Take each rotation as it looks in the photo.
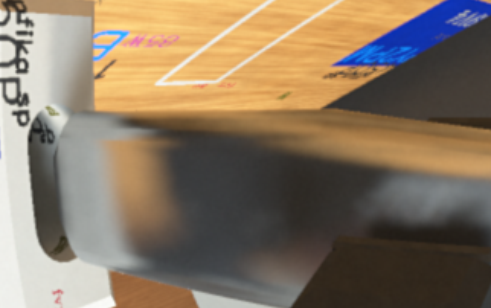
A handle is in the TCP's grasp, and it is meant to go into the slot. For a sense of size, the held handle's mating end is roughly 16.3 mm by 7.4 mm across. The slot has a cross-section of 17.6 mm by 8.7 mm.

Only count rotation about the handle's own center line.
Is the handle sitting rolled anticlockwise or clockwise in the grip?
Clockwise
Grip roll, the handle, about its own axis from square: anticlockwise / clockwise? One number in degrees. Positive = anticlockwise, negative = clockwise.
-25
